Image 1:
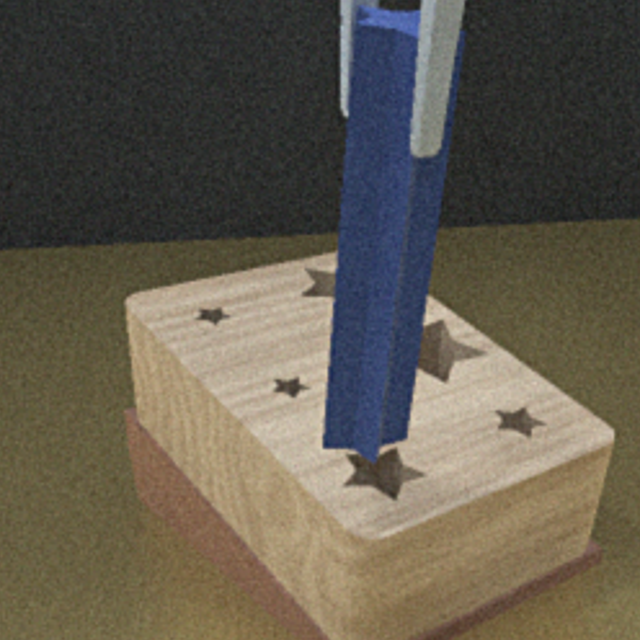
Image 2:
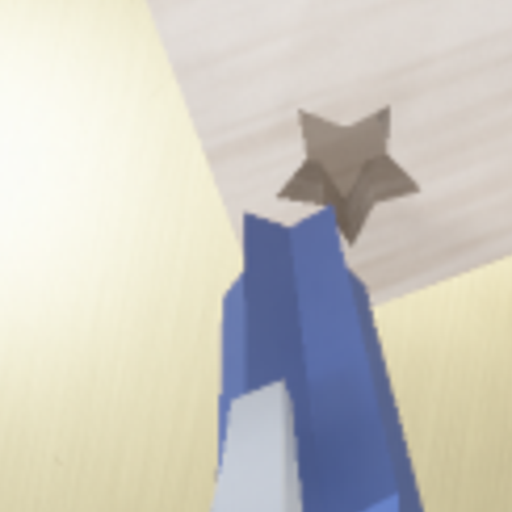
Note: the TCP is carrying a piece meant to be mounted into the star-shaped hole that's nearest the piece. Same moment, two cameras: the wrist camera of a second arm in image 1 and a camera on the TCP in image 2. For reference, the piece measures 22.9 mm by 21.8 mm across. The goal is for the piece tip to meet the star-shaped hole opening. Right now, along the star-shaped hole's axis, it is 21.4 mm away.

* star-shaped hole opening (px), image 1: (381, 472)
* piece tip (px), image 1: (361, 435)
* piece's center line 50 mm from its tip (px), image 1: (379, 262)
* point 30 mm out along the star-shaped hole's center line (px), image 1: (388, 383)
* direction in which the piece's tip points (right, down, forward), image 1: [-0.18, 0.77, 0.61]
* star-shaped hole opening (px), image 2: (347, 170)
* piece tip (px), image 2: (292, 267)
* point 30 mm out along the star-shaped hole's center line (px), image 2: (354, 214)
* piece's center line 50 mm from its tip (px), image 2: (306, 388)
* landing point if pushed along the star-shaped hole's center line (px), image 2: (292, 232)
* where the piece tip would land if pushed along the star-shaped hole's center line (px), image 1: (357, 499)
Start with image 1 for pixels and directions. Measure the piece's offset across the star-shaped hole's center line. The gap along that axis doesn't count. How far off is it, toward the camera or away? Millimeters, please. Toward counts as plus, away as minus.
+12.9 mm
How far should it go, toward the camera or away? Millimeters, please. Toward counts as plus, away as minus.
-12.9 mm
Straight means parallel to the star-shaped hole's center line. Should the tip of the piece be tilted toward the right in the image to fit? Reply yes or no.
yes
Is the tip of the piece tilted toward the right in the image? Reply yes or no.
no
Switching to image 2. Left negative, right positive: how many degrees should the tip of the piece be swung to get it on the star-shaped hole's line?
2.0°
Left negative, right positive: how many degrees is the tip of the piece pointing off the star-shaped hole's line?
-2.0°
